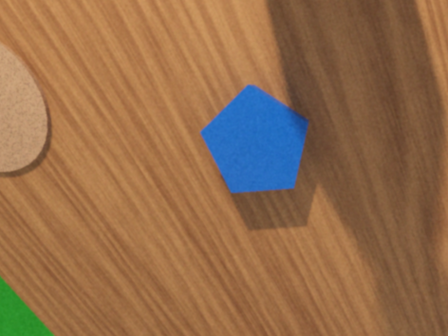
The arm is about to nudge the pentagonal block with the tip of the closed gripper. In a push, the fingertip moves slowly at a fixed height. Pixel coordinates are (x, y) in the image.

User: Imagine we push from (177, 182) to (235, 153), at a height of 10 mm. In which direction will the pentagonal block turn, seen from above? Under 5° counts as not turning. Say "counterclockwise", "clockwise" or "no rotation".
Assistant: no rotation
